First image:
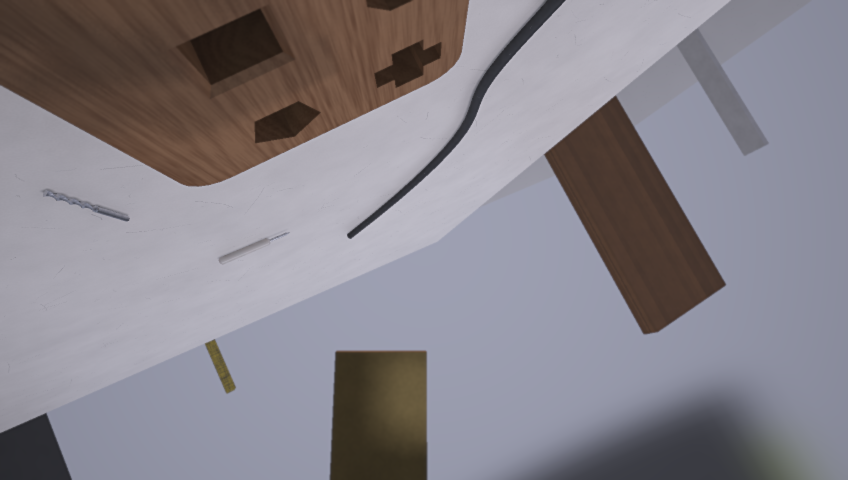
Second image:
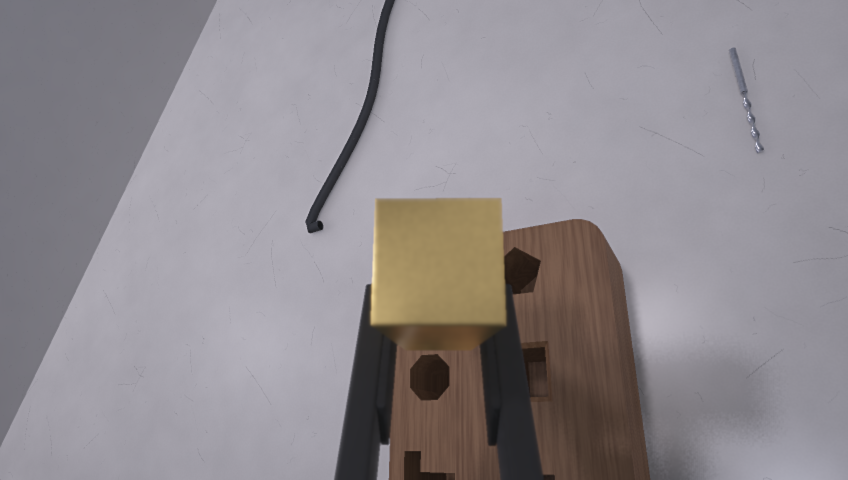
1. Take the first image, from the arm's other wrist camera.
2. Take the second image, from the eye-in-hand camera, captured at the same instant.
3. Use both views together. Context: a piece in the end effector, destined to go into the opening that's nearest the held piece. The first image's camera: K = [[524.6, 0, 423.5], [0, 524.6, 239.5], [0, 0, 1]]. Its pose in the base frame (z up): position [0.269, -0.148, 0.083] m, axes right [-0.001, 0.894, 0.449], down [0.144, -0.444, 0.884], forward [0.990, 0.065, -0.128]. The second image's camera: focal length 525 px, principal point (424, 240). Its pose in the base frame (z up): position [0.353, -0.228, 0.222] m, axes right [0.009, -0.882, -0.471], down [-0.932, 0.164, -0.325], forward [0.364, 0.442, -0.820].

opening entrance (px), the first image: (236, 55)
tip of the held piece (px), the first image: (384, 353)
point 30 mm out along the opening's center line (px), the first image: (291, 170)
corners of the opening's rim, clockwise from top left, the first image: (177, 52), (262, 13), (286, 58), (214, 92)
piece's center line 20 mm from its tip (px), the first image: (382, 449)
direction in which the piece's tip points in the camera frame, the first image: [0.00, -0.96, 0.26]
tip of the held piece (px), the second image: (438, 317)
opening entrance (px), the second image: (521, 372)
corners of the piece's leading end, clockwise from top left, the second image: (406, 285), (469, 285), (471, 350), (405, 350)
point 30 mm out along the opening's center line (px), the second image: (494, 362)
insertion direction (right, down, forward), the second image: [0.47, 0.32, 0.82]
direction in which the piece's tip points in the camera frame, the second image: [0.03, 0.25, 0.97]
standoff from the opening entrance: 7.4 cm
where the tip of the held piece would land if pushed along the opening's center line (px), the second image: (520, 354)
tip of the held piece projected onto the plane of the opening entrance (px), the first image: (248, 69)

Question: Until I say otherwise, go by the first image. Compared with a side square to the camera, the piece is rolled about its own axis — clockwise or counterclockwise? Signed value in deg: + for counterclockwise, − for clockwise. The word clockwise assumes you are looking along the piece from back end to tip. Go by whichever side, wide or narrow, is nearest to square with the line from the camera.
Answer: 4

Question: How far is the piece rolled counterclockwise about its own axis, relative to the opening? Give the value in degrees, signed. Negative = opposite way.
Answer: -2

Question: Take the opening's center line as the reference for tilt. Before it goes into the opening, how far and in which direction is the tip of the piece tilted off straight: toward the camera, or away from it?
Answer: 5° away from the camera

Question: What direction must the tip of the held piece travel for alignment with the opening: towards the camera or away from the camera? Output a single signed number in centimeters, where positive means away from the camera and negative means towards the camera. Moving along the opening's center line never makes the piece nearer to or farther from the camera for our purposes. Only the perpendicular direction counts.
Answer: -0.7

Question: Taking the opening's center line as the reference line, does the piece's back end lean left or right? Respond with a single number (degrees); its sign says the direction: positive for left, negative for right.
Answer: 27
